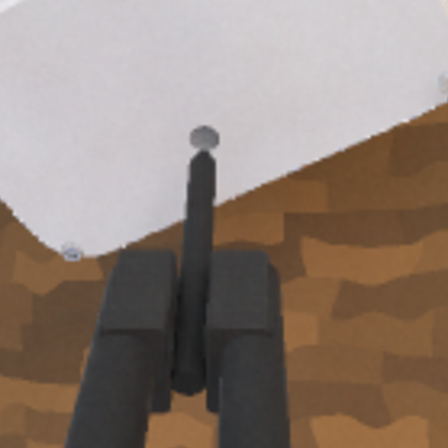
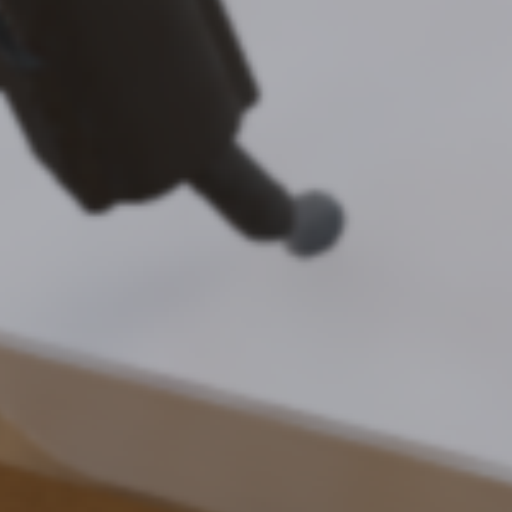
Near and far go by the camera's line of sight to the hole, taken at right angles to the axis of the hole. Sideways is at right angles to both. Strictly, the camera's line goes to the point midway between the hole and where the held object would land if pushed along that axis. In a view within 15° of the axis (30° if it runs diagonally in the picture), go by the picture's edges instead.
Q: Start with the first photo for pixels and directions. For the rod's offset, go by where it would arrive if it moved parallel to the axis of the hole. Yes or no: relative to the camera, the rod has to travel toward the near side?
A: Yes
